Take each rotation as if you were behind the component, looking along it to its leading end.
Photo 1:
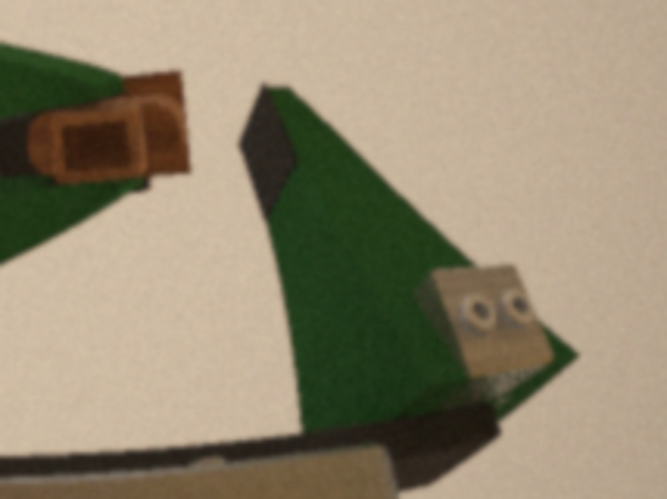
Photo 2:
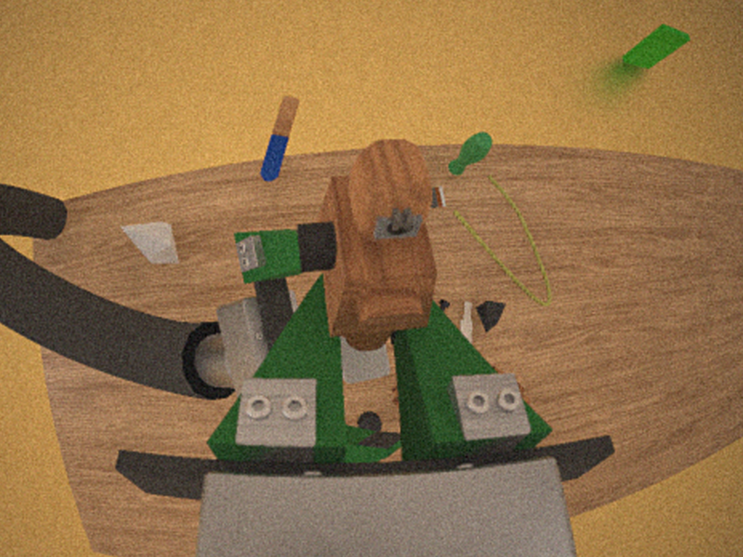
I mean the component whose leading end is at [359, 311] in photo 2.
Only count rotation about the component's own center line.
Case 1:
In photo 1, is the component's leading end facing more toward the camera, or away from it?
Toward

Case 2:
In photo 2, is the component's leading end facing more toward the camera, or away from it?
Away

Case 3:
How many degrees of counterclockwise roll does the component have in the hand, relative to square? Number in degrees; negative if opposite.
6
